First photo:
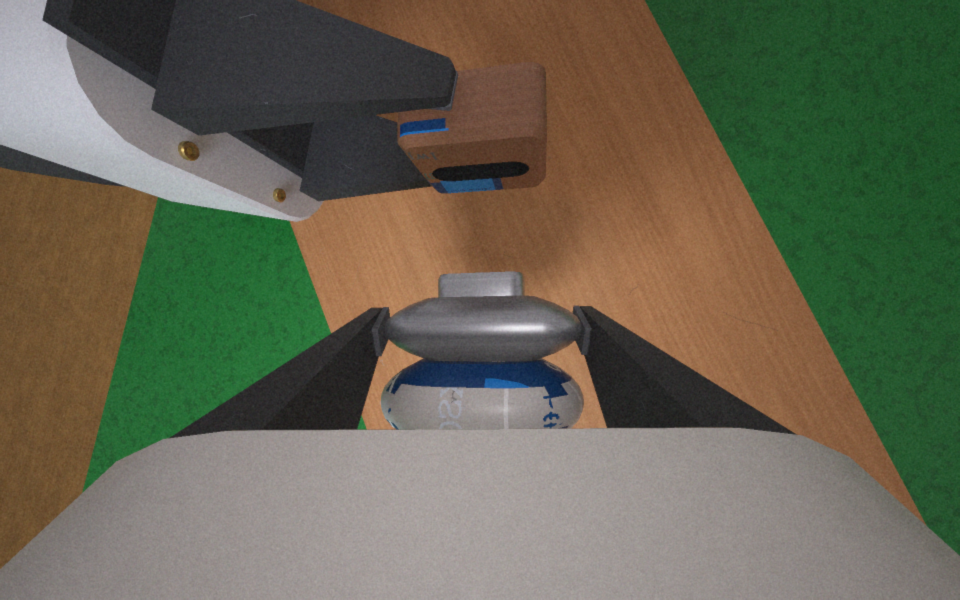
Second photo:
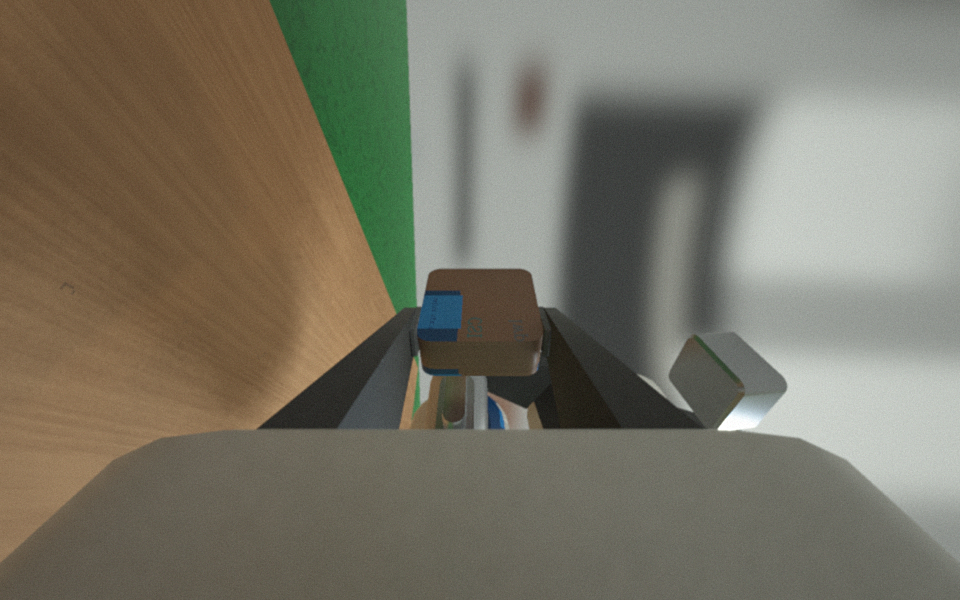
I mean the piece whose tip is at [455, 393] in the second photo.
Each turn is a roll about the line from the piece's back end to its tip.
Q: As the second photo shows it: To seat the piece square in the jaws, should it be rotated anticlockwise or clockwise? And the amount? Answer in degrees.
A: anticlockwise, 9°

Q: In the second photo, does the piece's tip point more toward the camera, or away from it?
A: toward

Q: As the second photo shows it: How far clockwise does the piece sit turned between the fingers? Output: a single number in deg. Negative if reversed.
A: 9
